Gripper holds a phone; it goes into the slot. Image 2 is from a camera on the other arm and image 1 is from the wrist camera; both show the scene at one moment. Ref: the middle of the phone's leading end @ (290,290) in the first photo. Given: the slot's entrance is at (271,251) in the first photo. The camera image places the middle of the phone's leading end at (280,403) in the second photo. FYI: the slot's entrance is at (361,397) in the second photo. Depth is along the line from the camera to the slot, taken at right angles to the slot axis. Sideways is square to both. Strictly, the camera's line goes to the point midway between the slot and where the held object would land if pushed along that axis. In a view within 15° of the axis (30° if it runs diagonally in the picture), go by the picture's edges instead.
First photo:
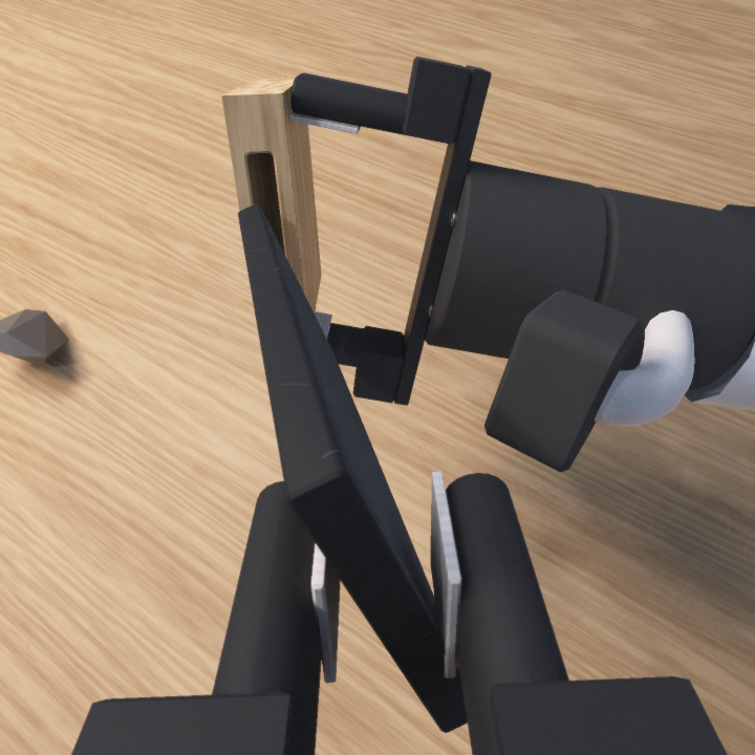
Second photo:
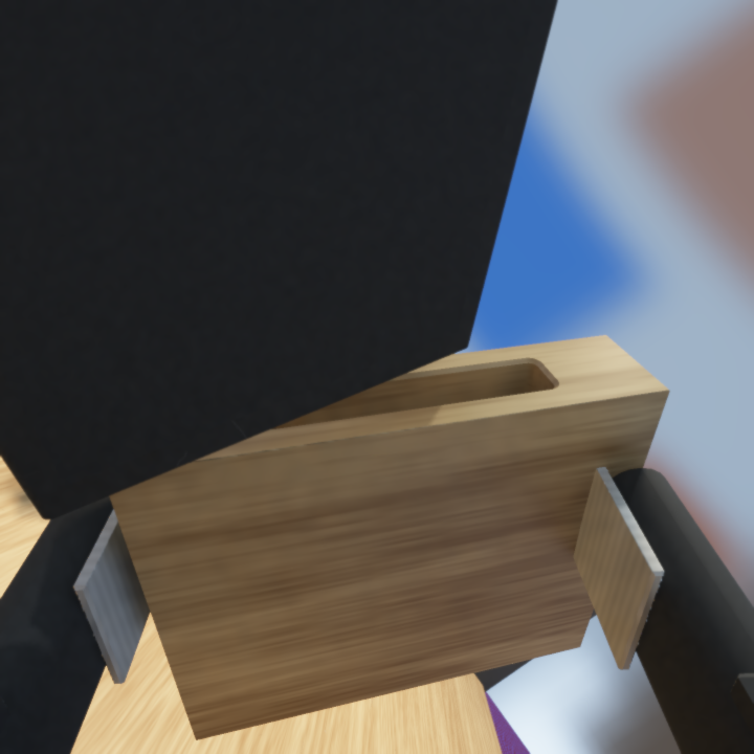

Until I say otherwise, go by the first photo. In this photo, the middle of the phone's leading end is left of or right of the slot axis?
right
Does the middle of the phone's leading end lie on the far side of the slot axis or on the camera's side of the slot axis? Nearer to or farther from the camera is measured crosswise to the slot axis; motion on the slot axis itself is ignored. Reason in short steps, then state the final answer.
The first photo: tip at (290,290), slot at (271,251)
The second photo: tip at (280,403), slot at (361,397)
Let g be the gap along the axis, d the offset away from the first photo's camera, and s the offset to the right in the first photo
s ≈ 9.7 mm
In the first photo it looks 9.2 mm out along the axis: 0.35 g + 0.93 d - 0.07 s = 9.2
In the second photo it looks -0.7 mm out along the axis: 0.81 g + 0.13 d - 0.57 s = -0.7
Solving: g = 4.5 mm, d = 8.9 mm
Answer: far side
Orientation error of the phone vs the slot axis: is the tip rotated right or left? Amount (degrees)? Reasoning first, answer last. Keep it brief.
Tip at (290,290)
50 mm back along its center line: (313,358)
If it were straight, that would be at (268,365)
The difference has a component of 39.2 px right
At about 3.94 px/mm, that's 39.2 / 3.94 = 9.9 mm
Its rear end leans asin(9.9 / 50) = 11° that way, so its tip points left
Answer: left, 11°
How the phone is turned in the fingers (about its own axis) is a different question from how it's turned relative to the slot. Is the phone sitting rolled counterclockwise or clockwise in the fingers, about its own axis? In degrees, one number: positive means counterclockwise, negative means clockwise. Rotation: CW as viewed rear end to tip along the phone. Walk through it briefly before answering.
Across its tip, its midline runs from (281,294) to (299,286)
Square in the fingers, that would run from (280,291) to (299,289)
So it's rolled about 19° counterclockwise
Answer: 19
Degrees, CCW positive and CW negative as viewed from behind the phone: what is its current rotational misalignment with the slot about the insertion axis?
19°
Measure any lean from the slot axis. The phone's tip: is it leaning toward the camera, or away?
away
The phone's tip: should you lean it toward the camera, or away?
toward
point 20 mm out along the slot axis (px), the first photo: (262,273)
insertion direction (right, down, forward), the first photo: [-0.02, -0.51, 0.86]
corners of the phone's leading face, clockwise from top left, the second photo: (35,476), (441,322), (466,347), (47,520)
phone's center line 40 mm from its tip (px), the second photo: (257,87)
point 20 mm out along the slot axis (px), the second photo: (359,271)
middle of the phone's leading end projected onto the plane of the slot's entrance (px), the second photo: (283,430)
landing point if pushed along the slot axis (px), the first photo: (291,285)
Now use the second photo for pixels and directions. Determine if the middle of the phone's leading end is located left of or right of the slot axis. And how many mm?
left, 11.4 mm
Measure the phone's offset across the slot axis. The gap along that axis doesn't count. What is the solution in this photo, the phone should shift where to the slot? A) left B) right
B
